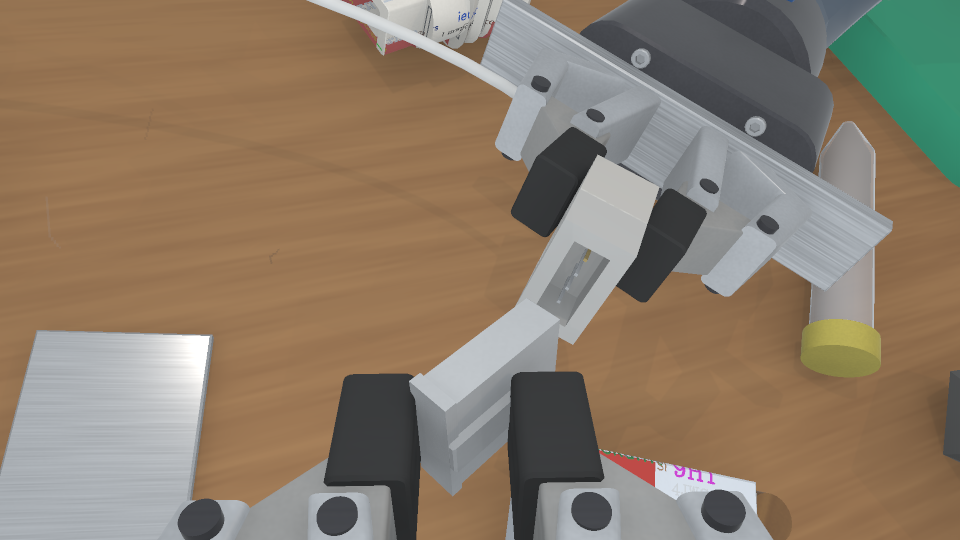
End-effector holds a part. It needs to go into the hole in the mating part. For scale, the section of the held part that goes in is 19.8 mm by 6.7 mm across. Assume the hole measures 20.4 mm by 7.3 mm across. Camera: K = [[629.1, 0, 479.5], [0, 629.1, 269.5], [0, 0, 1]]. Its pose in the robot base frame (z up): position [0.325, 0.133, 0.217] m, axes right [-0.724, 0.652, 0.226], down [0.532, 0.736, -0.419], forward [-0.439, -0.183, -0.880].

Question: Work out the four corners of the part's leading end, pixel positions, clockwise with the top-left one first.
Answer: [527, 297], [561, 318], [553, 399], [524, 378]

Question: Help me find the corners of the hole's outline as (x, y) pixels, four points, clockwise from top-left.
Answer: [574, 241], [610, 260], [564, 326], [533, 309]

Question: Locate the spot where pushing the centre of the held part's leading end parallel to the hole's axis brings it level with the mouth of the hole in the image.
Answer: [575, 272]

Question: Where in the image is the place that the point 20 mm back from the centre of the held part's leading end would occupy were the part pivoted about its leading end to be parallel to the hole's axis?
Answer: [498, 447]

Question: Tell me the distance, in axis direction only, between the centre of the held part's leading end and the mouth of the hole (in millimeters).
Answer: 21.6 mm

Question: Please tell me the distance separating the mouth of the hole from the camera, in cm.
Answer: 12.2 cm

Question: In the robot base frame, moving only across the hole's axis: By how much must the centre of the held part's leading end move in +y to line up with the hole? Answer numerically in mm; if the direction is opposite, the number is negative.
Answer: 1.0

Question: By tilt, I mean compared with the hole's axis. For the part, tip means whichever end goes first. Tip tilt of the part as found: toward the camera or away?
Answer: As found, the tip is tilted 7° toward the camera.

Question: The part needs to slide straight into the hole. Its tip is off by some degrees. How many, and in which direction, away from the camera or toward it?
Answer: 7 degrees, toward the camera.

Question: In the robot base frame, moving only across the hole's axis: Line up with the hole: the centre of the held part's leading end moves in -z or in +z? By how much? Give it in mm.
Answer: -z, 3.6 mm

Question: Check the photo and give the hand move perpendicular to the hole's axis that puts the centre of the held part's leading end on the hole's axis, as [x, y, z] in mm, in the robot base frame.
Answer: [0.8, 1.0, -3.6]

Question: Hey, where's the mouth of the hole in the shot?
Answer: [569, 286]

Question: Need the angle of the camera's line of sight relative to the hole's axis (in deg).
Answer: 42°

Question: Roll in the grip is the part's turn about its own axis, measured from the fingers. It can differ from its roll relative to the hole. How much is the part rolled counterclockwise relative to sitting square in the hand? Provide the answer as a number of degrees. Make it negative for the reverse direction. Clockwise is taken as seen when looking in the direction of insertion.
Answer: 2

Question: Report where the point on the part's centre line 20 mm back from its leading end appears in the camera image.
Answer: [452, 425]

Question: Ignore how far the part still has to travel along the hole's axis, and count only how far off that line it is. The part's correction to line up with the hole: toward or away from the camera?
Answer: Away

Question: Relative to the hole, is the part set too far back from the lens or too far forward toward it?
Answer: Too far forward toward the lens, 3.9 mm.

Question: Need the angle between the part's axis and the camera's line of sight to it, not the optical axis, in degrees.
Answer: 58°

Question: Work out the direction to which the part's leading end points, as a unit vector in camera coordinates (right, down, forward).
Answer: [0.70, -0.48, 0.53]

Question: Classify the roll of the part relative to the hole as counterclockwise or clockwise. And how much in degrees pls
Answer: Counterclockwise, 19°

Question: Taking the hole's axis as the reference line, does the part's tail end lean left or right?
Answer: Left

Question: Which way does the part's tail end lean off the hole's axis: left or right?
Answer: Left

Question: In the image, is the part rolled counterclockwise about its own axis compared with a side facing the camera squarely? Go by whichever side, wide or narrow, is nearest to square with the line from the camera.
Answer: Yes

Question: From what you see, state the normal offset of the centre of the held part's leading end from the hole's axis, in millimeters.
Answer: 3.9 mm
